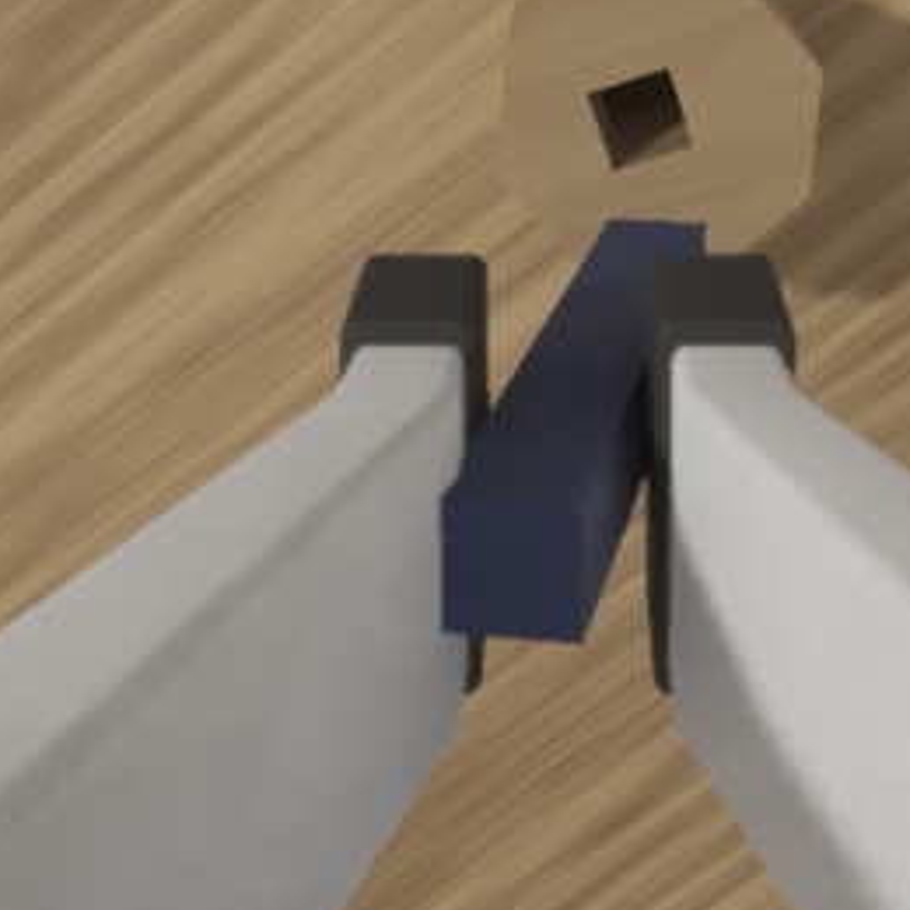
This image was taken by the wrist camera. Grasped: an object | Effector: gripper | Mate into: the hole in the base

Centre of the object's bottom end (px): [657, 267]
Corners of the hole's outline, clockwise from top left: [588, 94], [669, 68], [694, 147], [614, 172]
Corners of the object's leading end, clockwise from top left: [609, 218], [706, 222], [704, 316], [609, 311]
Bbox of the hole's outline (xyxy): [588, 68, 694, 172]
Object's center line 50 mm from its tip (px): [554, 479]
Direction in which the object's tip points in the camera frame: [0.18, -0.20, 0.96]
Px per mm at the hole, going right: 8.7
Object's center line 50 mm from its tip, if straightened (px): [690, 500]
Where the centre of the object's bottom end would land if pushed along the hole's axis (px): [636, 123]
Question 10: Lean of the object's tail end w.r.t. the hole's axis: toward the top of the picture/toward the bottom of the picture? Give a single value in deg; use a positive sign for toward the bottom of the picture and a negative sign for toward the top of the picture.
-1.2
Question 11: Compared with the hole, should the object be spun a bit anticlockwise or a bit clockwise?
anticlockwise
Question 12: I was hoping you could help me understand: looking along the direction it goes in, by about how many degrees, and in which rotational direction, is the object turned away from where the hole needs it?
18.2° clockwise
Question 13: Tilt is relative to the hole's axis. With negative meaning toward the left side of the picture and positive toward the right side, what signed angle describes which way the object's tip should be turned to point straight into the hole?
-10.1°
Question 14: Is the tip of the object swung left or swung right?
It's swung right.
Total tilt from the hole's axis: 10.2°
